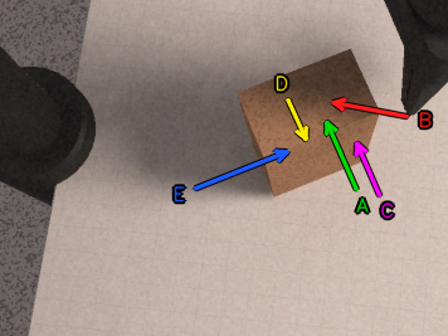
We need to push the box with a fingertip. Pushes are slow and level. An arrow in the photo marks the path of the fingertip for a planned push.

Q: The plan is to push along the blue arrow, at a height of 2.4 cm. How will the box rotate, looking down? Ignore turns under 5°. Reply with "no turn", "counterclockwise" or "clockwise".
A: no turn

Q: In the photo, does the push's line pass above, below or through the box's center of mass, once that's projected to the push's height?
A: Through it

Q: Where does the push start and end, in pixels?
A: From [195, 188] to [286, 152]
